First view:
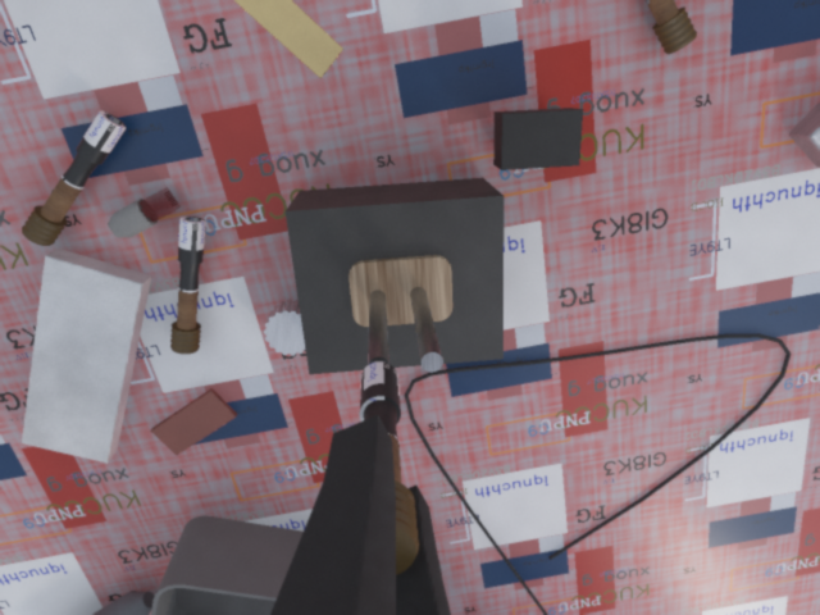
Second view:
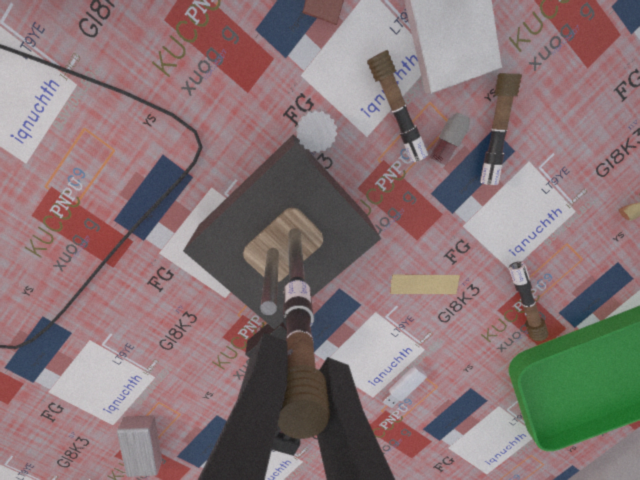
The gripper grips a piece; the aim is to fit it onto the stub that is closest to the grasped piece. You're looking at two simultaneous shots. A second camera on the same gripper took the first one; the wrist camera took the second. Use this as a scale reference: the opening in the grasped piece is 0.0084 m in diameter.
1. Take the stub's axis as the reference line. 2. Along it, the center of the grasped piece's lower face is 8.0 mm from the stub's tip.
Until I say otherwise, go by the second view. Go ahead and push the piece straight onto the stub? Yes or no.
Yes. It's lined up and straight, so slide it straight on.

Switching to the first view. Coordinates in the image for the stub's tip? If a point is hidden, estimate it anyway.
(378, 366)

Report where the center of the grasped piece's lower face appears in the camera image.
(379, 377)

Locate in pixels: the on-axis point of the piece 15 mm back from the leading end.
(380, 401)

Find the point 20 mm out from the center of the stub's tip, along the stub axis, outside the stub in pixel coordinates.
(379, 396)

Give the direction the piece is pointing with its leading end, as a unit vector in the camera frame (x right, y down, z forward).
[-0.06, -0.38, 0.92]

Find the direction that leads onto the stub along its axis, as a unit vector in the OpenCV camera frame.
[-0.06, -0.38, 0.92]

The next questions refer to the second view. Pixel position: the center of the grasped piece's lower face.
(297, 292)

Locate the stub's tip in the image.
(297, 283)

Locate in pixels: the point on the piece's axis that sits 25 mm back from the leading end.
(298, 322)

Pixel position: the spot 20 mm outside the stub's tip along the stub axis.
(298, 305)

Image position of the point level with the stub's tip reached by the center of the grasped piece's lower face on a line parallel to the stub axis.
(296, 284)

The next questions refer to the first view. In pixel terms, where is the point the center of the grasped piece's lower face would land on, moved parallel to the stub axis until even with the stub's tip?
(379, 366)
